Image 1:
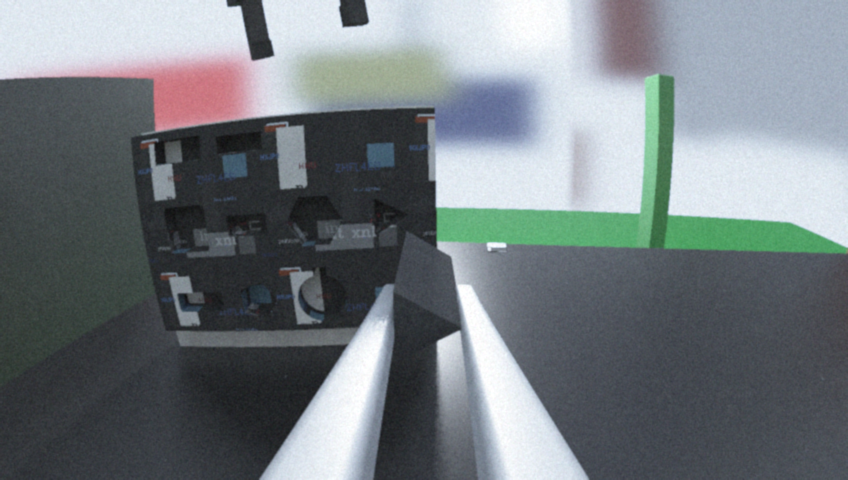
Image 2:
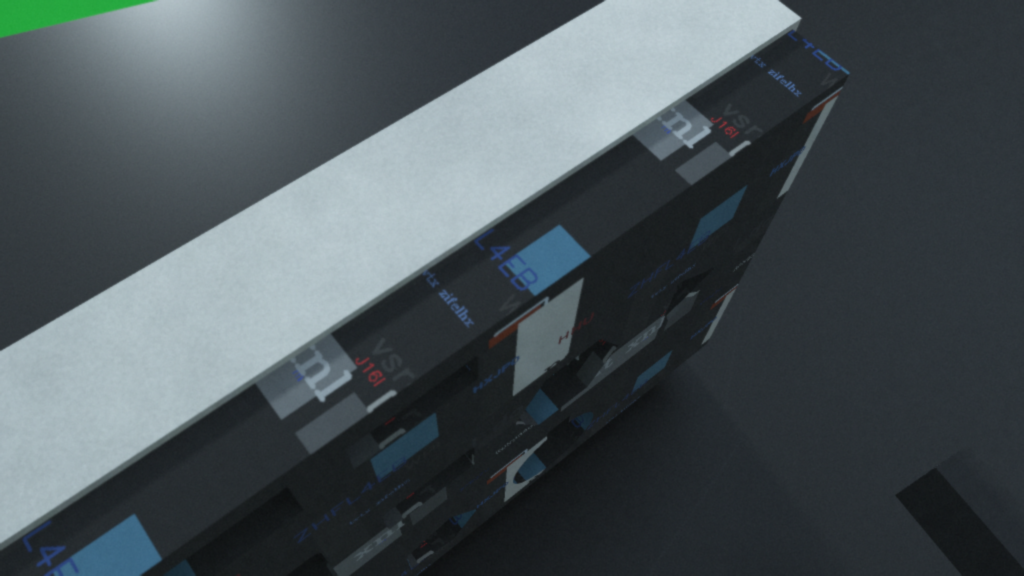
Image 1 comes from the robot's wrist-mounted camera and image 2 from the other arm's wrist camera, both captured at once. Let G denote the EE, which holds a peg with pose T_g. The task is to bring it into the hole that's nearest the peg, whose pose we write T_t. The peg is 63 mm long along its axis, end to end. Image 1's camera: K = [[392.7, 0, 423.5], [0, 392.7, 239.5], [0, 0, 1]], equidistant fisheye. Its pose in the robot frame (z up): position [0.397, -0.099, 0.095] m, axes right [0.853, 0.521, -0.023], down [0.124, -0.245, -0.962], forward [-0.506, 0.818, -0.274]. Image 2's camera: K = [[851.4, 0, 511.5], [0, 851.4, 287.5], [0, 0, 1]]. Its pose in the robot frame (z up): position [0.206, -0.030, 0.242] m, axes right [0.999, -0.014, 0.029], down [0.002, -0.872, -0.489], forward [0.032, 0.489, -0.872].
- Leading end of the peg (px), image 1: (421, 256)
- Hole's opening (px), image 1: (385, 217)
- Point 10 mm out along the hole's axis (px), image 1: (386, 220)
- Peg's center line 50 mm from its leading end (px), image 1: (418, 307)
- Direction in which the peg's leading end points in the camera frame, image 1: [0.01, -0.26, 0.96]
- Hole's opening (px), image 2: (688, 292)
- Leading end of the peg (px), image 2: (932, 469)
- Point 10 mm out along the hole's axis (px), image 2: (715, 318)
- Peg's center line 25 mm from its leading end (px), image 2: (1011, 560)
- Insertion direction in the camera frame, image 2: [-0.63, -0.69, 0.36]
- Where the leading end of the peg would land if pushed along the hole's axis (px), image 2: (720, 269)
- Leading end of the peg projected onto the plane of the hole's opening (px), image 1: (407, 218)
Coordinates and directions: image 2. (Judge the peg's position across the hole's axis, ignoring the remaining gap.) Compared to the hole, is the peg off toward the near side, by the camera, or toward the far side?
Toward the far side, 8.1 mm.
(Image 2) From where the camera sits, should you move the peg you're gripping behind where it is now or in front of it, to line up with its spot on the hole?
In front
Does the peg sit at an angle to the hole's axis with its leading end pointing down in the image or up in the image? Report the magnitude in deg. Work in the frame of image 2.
Up, 6°
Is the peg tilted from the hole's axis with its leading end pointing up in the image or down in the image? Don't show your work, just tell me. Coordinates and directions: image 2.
Up
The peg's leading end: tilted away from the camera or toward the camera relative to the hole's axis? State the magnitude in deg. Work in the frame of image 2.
Away, 4°
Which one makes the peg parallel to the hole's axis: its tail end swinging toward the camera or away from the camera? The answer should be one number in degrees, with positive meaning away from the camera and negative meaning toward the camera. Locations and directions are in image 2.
4
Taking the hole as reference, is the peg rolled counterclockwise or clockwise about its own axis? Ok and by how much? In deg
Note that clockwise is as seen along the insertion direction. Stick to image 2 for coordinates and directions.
Clockwise, 2°
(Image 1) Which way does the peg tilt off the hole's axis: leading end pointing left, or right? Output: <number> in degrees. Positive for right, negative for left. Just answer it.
8
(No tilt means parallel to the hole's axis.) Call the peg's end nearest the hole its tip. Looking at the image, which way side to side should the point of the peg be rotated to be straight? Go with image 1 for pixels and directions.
Left
